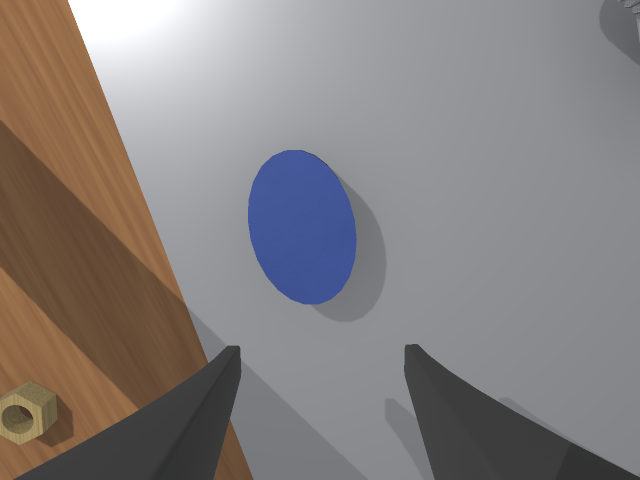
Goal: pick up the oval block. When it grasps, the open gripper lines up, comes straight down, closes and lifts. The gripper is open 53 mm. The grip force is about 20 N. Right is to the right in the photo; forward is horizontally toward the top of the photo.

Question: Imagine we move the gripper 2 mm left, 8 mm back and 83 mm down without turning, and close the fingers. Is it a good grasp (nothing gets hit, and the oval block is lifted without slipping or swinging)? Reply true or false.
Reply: false

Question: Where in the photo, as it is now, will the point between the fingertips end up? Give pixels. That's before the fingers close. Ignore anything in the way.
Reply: [317, 300]

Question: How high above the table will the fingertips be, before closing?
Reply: 8 mm
